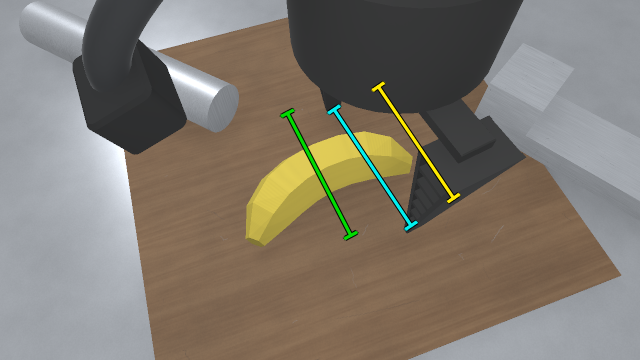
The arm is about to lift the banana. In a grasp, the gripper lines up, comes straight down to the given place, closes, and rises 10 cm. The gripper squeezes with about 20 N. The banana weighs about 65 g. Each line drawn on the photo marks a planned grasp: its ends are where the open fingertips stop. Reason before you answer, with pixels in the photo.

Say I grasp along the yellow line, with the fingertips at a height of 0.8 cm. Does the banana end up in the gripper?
Open fingertips: (378, 86) and (453, 198)
Way in: clear.
Between the pads: nothing. They close 0.3 cm to the side of it.
Answer: No
